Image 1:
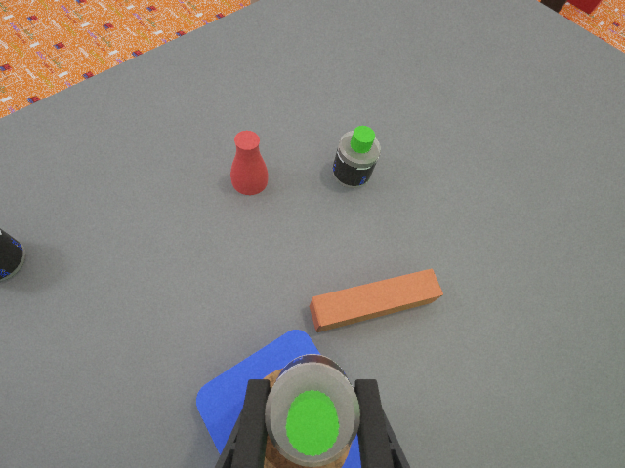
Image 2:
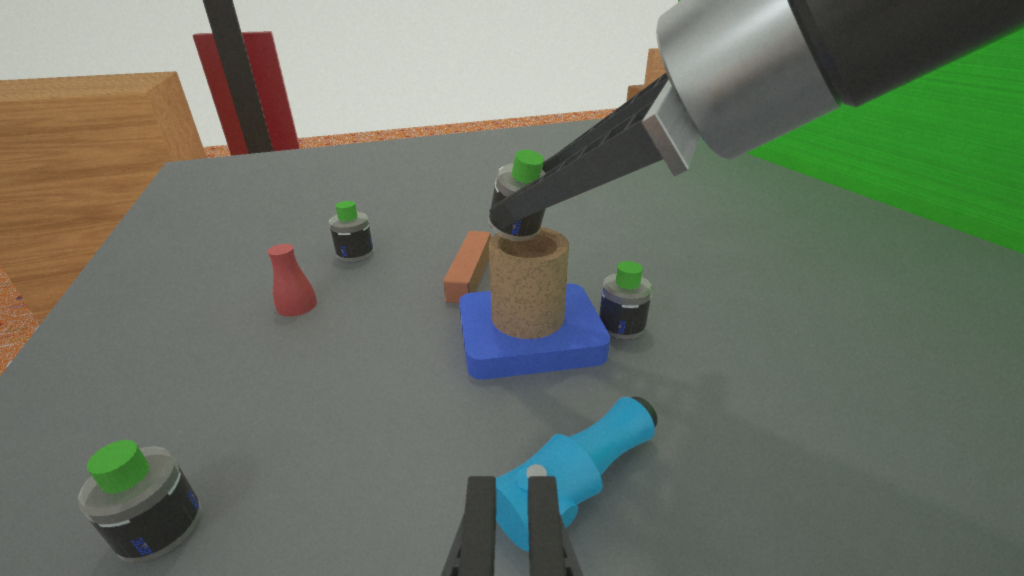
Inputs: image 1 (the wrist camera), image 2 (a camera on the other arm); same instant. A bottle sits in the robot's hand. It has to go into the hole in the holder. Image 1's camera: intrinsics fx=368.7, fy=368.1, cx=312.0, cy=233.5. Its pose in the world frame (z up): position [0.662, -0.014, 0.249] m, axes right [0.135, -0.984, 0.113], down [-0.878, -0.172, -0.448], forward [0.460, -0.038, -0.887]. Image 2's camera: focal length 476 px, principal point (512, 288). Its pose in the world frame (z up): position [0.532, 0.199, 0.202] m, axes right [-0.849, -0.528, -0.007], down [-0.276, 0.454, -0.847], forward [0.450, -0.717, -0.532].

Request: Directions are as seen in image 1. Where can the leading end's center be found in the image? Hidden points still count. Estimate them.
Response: (312, 392)
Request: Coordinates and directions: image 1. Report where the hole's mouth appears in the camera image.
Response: (296, 426)
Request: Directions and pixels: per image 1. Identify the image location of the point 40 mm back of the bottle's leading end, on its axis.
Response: (312, 418)
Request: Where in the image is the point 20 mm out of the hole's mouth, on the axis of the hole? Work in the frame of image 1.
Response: (300, 426)
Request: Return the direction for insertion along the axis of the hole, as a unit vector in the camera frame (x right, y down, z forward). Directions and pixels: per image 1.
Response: [-0.11, 0.45, 0.89]
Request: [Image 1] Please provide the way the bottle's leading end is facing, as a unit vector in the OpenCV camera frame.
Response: [0.00, 0.21, 0.98]
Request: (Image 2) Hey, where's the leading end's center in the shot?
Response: (513, 226)
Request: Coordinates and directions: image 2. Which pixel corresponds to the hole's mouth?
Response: (528, 242)
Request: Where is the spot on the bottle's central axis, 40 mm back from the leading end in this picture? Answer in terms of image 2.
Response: (526, 170)
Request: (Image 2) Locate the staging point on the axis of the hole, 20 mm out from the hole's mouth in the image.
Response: (529, 212)
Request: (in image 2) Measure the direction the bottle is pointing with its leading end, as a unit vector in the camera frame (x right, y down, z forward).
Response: [-0.18, 0.71, 0.68]
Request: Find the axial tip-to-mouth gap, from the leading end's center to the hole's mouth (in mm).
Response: 5.8 mm
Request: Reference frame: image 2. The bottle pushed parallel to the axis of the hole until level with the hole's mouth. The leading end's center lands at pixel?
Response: (513, 235)
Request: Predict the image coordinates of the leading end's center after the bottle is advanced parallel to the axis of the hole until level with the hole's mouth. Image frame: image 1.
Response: (311, 393)
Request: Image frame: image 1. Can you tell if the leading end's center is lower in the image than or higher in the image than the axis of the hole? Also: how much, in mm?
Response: Higher, 12.9 mm
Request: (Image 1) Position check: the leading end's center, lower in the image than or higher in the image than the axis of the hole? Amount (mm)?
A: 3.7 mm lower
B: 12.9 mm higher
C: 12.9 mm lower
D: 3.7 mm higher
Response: B
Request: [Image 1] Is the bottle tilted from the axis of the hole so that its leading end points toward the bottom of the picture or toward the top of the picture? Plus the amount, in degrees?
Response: Up, 14.8 degrees
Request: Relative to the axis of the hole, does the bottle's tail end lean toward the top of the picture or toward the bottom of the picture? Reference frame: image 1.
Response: Down
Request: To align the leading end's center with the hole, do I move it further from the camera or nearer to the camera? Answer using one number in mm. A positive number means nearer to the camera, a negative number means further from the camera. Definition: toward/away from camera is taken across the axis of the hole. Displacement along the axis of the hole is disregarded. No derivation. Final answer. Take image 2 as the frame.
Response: 10.7
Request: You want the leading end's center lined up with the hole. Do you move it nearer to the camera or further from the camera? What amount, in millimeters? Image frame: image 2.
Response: Nearer, 10.7 mm
